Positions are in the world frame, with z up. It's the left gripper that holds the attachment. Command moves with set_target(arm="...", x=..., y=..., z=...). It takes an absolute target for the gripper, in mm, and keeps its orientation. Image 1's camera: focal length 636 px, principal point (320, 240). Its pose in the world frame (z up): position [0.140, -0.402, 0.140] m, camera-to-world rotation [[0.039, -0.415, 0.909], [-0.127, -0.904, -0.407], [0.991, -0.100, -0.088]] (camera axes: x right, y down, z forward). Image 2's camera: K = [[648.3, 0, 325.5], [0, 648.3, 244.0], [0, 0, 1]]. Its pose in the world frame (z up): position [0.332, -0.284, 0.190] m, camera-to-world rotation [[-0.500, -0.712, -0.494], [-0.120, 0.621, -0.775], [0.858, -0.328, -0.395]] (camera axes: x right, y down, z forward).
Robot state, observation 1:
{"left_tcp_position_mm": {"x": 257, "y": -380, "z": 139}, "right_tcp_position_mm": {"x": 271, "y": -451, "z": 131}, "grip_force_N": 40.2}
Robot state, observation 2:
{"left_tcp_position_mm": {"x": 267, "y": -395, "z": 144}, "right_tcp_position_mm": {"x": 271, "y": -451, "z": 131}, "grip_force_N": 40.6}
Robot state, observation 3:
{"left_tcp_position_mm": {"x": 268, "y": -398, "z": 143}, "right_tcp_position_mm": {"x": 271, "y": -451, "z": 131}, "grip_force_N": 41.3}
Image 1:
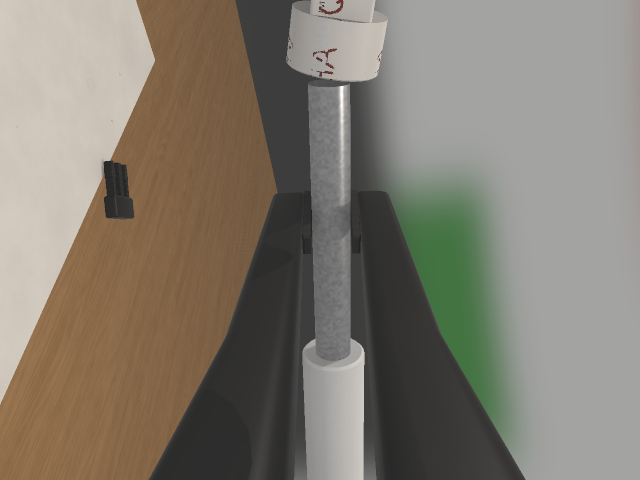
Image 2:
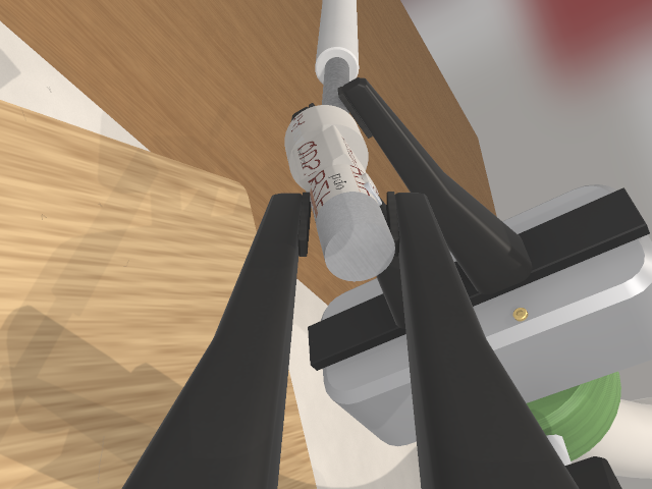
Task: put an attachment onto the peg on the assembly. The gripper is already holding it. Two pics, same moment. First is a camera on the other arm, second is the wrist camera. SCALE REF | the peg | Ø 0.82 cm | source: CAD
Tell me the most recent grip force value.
41.3 N

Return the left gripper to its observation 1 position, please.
set_target(arm="left", x=257, y=-380, z=139)

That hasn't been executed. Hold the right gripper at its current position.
set_target(arm="right", x=271, y=-451, z=131)

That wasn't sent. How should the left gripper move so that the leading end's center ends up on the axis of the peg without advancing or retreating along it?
set_target(arm="left", x=261, y=-398, z=143)
